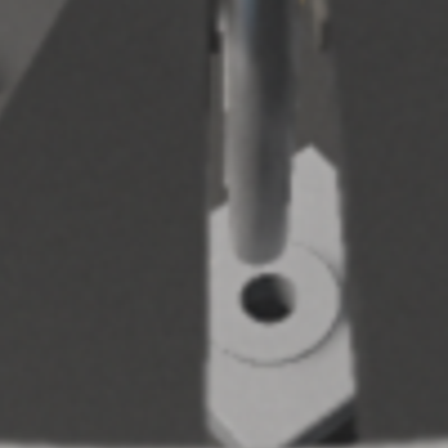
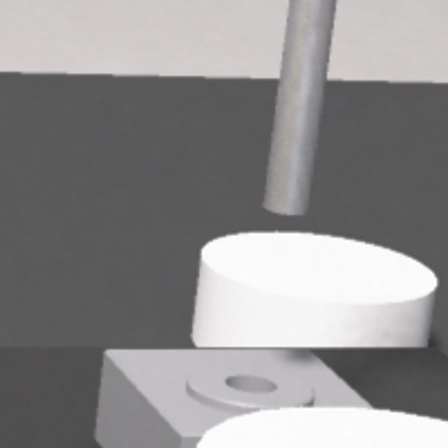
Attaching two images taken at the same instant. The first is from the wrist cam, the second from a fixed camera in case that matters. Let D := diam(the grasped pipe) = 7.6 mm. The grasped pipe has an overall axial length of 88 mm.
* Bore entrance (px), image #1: [268, 298]
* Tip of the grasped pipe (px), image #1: [258, 240]
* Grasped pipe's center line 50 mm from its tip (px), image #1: [261, 58]
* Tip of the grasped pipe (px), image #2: [286, 208]
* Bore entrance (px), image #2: [251, 384]
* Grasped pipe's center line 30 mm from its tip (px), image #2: [309, 29]
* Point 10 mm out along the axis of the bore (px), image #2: [258, 328]
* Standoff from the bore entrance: 32 mm
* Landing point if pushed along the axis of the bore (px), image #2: [262, 390]
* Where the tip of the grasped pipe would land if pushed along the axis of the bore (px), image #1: [256, 314]

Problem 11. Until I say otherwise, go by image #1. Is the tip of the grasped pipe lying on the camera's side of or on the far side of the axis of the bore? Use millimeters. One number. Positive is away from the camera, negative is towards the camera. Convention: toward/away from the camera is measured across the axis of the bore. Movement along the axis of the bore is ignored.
-3

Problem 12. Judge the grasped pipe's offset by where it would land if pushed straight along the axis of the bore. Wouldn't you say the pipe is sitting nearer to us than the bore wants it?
Yes

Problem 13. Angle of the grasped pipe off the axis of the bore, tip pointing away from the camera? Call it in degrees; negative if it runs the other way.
0

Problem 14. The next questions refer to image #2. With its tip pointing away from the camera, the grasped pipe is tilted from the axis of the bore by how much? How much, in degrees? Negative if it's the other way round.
0
